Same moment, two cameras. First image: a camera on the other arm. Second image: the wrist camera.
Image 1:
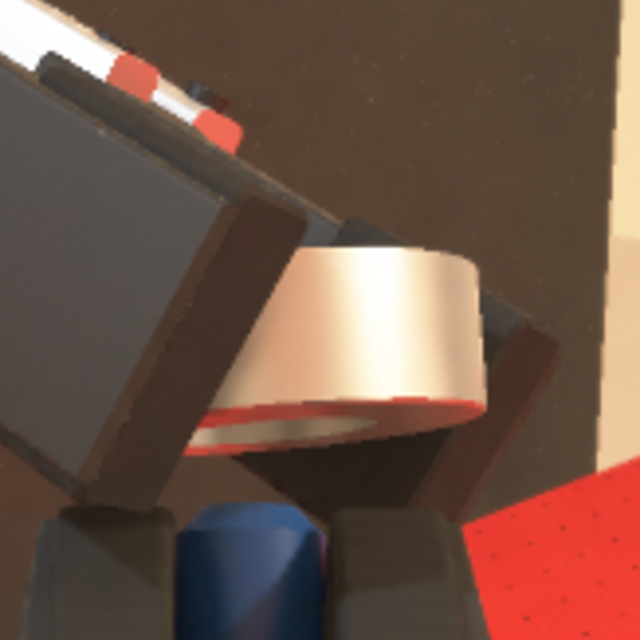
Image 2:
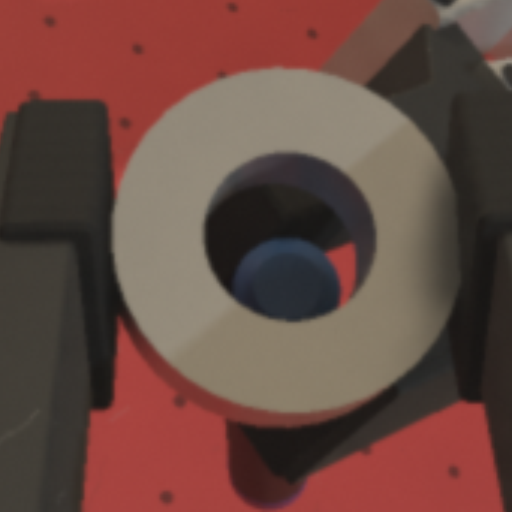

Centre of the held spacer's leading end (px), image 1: (269, 431)
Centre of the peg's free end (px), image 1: (250, 509)
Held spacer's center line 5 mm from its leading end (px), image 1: (264, 362)
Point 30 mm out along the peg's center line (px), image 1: (252, 94)
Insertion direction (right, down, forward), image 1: [-0.01, 1.00, -0.07]
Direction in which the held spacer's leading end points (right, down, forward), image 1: [0.08, 1.00, 0.01]
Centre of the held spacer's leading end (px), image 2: (275, 262)
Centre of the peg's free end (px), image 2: (287, 285)
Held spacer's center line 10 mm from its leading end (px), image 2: (290, 235)
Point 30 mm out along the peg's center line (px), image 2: (297, 190)
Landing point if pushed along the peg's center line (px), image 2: (274, 277)
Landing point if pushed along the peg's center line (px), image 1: (269, 510)
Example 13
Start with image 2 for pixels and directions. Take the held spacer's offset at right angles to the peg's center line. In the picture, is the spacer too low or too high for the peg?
It's too high in the picture.
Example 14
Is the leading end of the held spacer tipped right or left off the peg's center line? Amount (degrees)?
Left, 6.4°
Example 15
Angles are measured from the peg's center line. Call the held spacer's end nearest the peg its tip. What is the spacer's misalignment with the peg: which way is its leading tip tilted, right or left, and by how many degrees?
Left, 6.4 degrees
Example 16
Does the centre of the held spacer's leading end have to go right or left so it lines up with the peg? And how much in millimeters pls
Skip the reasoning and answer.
Right, 1 mm
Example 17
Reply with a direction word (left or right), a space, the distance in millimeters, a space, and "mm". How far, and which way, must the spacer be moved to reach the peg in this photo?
right 1 mm
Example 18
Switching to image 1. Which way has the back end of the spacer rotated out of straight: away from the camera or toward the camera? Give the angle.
Toward the camera, 4.5°
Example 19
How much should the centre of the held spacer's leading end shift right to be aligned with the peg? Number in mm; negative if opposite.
-1
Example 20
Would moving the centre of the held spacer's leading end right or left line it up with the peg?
Left
